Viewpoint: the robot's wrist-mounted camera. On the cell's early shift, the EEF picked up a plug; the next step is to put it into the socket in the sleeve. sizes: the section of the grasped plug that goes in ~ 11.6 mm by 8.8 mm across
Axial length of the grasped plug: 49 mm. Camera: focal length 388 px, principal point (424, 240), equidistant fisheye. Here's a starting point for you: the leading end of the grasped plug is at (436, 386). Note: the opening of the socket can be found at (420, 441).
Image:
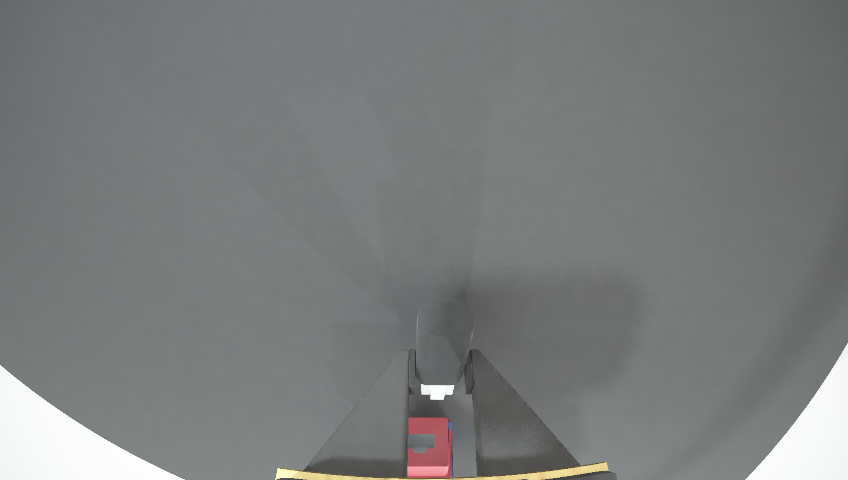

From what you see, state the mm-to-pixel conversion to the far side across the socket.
2.1
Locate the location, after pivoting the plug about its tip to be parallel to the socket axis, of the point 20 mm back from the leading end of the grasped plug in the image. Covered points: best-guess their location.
(438, 359)
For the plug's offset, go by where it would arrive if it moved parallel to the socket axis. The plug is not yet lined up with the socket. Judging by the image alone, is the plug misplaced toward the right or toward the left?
Toward the right
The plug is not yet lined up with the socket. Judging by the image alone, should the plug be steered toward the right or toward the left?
Toward the left
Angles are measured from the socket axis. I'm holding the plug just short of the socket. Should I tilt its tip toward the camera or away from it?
Toward the camera.
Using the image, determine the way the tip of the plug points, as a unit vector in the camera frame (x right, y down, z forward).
[-0.02, 0.70, 0.71]
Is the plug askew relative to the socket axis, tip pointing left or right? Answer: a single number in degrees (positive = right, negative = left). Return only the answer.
-1
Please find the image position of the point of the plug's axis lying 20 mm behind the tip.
(439, 364)
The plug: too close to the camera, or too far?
Too far
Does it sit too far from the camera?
Yes.
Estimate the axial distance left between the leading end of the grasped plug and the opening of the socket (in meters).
0.030
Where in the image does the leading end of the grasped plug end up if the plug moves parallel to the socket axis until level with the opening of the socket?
(434, 417)
